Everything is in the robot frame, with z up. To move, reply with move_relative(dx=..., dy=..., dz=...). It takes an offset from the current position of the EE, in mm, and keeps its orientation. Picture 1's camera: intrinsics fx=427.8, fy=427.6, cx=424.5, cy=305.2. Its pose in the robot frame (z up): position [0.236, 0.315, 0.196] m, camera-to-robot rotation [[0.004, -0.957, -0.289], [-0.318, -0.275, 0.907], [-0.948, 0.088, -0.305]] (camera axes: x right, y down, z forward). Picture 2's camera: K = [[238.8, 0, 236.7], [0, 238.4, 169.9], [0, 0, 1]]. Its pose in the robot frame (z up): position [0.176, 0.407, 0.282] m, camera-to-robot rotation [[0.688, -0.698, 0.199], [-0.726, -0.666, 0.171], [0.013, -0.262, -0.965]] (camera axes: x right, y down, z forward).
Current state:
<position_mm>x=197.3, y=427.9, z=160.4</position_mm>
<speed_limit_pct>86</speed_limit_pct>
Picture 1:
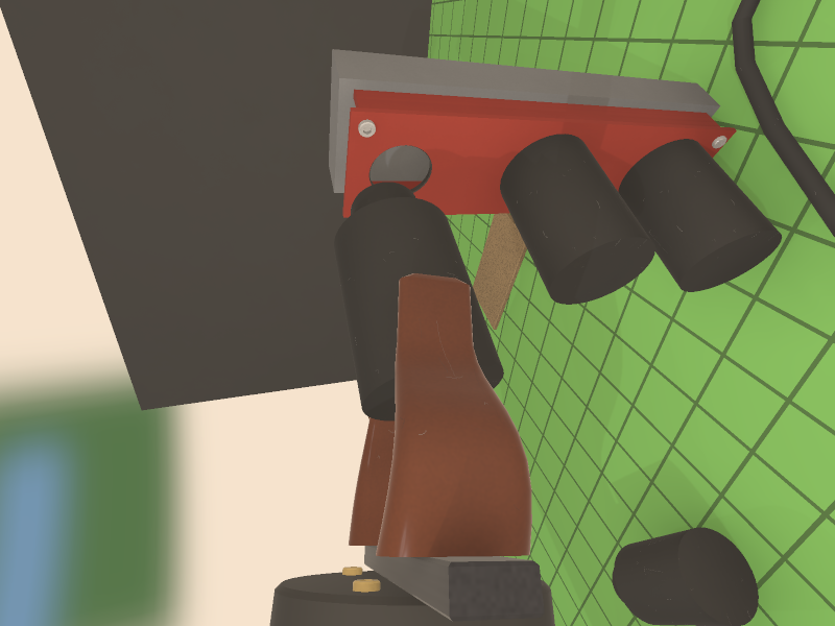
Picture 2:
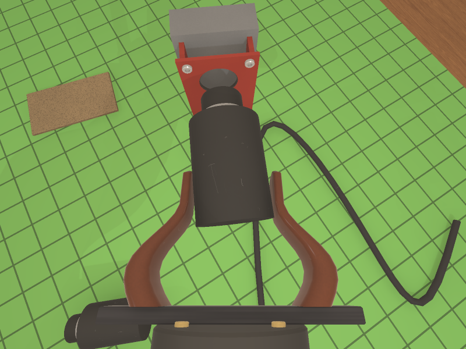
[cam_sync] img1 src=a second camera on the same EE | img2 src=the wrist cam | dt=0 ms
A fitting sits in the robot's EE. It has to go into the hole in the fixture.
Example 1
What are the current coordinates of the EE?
x=197.3, y=427.9, z=160.4
